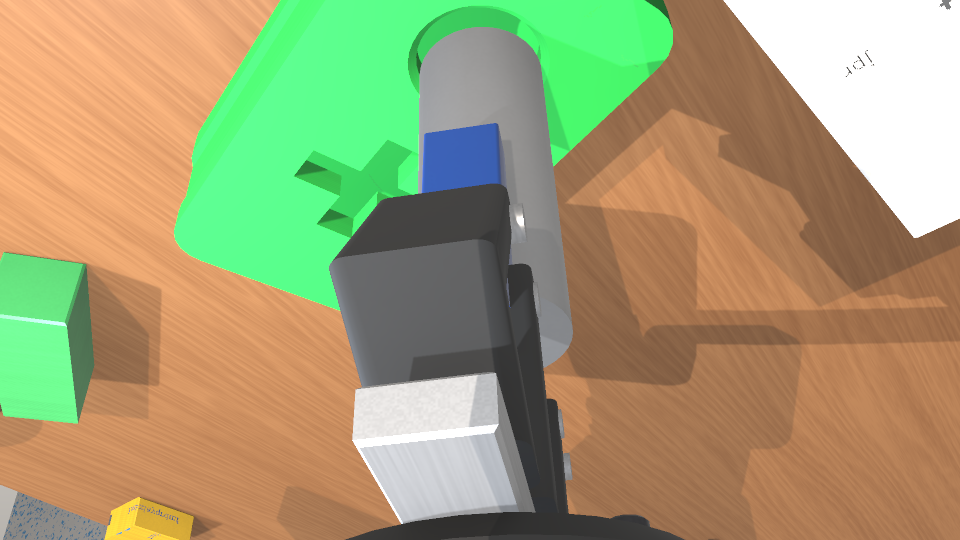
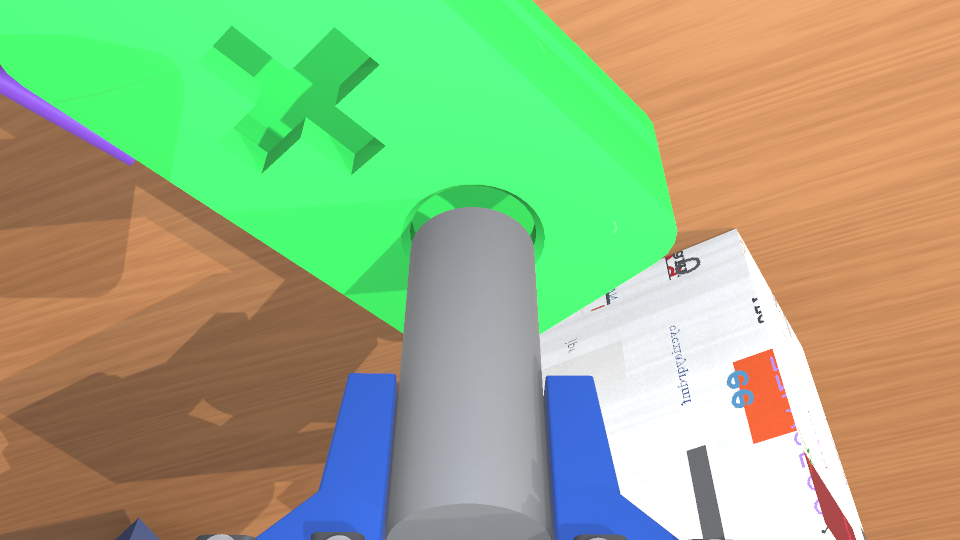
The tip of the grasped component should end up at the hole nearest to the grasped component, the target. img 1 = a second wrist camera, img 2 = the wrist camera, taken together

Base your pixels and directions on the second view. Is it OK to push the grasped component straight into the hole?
Yes. It's lined up and straight, so push it straight in.
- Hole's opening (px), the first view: (478, 65)
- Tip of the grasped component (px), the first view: (480, 78)
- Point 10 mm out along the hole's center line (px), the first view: (480, 100)
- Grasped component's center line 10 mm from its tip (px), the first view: (482, 113)
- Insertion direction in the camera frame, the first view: [-0.03, -0.78, 0.62]
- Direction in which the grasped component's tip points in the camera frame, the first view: [-0.03, -0.78, 0.63]
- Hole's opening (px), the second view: (473, 240)
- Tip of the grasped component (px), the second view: (472, 254)
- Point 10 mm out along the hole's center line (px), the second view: (472, 277)
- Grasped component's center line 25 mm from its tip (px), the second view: (471, 357)
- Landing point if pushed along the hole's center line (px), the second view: (472, 241)
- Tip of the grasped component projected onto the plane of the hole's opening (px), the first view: (480, 65)
